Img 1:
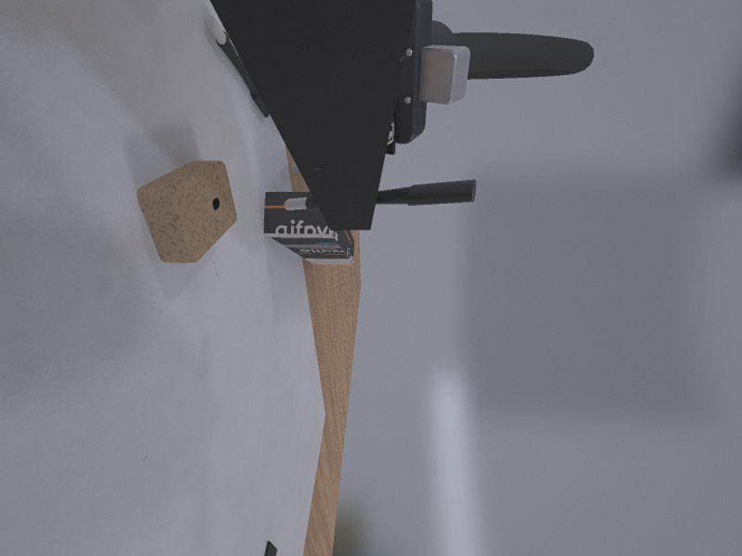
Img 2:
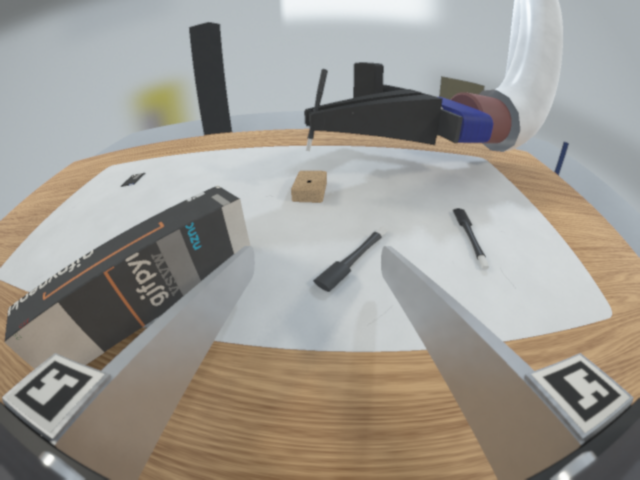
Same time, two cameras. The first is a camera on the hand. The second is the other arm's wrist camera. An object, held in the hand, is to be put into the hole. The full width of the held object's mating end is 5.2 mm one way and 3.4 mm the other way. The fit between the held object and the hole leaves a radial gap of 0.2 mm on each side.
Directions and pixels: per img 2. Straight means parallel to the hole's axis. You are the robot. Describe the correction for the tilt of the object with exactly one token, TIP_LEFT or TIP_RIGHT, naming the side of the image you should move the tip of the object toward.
TIP_RIGHT
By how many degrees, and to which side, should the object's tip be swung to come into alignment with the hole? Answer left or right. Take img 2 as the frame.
13 degrees, right
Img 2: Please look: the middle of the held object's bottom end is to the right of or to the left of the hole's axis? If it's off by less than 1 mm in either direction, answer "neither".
neither
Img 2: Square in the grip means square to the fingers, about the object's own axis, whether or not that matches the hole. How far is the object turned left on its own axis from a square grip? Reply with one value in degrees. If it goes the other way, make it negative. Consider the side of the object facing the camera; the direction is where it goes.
26
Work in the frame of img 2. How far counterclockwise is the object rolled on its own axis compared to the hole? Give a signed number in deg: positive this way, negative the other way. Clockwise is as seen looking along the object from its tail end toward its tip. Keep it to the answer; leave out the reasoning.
3
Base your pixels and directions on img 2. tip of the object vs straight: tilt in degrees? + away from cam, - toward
-16°
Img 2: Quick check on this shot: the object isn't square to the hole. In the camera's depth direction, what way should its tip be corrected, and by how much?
Away from the camera, 16°
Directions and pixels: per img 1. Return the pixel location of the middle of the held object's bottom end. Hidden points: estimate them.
[288, 204]
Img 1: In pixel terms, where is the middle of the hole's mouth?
[216, 203]
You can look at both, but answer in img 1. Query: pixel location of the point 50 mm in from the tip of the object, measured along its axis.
[419, 194]
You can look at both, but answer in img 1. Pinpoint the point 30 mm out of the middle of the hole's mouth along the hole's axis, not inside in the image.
[295, 204]
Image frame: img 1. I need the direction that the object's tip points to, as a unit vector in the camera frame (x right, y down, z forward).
[-0.92, -0.02, 0.39]
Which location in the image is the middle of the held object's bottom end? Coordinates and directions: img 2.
[307, 150]
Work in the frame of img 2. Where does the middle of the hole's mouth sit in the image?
[309, 181]
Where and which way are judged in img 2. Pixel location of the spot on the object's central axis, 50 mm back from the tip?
[320, 90]
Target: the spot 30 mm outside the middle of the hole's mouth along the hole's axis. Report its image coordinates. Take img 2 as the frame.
[307, 147]
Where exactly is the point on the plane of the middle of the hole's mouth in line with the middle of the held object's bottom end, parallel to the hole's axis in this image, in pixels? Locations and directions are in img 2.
[309, 181]
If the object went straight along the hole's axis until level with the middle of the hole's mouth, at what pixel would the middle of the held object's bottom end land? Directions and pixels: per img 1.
[216, 203]
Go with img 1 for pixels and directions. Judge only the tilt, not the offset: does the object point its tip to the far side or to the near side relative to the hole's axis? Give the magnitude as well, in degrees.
far side, 20°
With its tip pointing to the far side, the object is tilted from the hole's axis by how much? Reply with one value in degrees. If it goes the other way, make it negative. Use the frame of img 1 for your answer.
20
